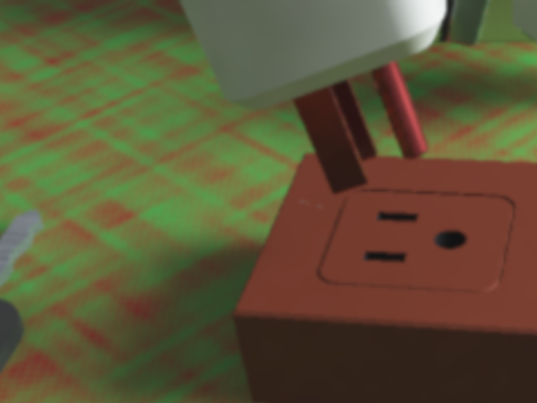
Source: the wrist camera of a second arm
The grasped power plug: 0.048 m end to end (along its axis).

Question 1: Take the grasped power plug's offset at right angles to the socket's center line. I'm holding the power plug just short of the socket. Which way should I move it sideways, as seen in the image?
Right.
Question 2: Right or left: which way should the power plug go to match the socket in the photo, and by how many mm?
Right, 5 mm
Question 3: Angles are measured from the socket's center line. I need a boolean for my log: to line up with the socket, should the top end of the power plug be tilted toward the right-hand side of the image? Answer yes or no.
yes
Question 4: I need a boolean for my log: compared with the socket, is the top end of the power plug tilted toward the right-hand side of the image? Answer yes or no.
no
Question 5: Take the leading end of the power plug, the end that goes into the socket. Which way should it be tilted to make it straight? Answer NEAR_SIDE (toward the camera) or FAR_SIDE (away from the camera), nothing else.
FAR_SIDE
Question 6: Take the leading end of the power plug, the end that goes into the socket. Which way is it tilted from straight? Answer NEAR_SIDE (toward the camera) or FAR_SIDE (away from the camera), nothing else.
NEAR_SIDE
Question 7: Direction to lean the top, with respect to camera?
Toward the camera.
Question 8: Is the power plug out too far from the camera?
No
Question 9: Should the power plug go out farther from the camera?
Yes
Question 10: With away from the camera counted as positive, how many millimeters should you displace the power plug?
3 mm
